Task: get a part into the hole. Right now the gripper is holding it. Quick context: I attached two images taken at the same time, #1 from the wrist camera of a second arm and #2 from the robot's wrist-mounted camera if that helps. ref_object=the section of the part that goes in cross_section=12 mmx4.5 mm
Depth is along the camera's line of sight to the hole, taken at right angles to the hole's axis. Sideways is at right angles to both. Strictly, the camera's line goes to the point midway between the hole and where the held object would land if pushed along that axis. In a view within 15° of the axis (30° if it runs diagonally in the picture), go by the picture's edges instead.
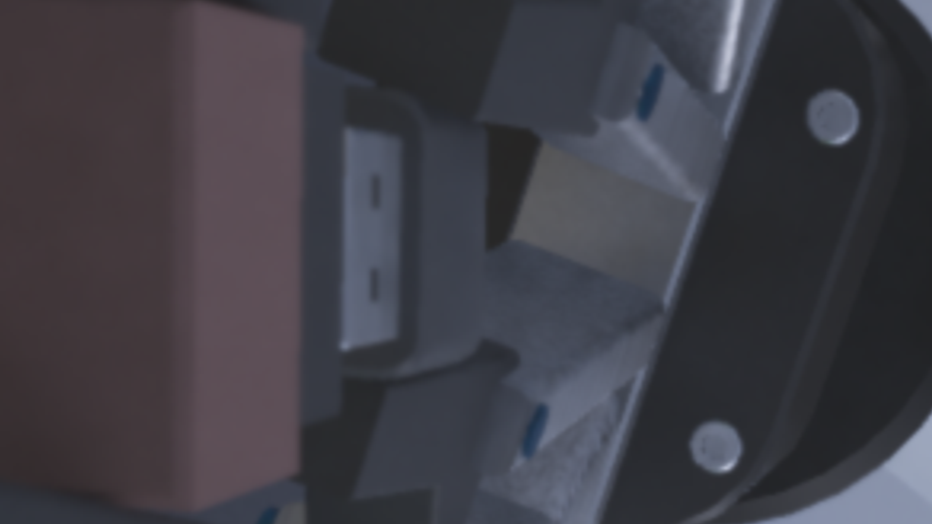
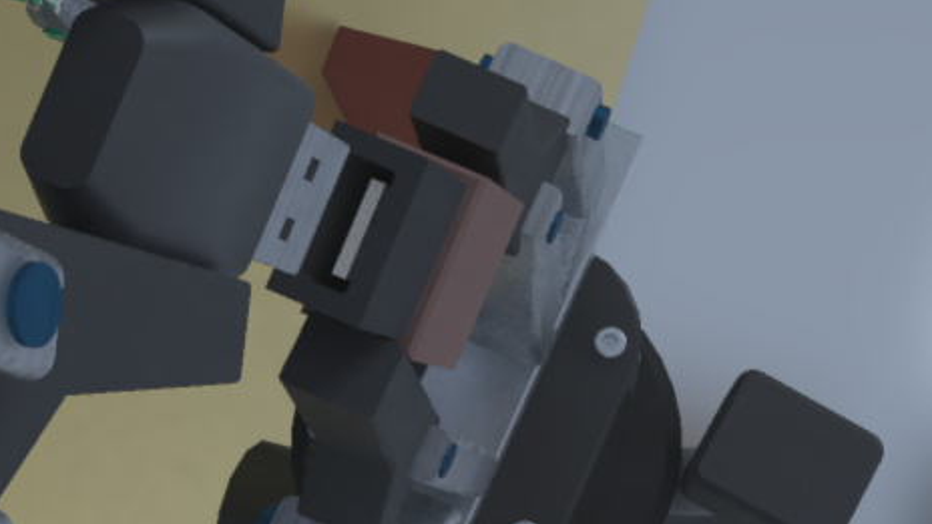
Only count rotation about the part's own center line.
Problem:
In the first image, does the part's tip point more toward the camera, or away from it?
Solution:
toward

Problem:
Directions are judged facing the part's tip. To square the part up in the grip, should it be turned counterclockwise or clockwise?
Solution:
clockwise

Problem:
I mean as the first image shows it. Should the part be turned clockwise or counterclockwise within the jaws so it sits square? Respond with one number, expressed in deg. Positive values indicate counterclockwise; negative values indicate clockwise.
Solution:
-16
